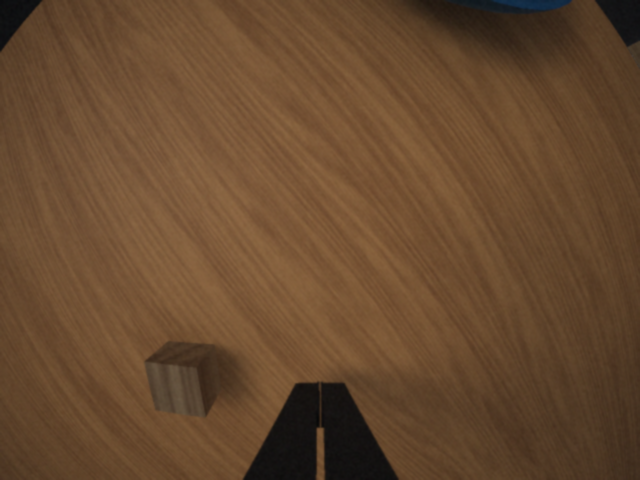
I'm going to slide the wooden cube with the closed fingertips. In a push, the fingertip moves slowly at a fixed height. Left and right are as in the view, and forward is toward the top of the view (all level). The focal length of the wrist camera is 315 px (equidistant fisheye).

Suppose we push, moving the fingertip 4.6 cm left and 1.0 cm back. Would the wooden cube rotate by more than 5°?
Yes.

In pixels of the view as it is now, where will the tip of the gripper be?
(194, 402)

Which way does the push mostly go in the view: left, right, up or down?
left

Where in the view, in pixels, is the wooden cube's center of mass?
(185, 377)

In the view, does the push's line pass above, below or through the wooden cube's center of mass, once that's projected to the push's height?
Below it
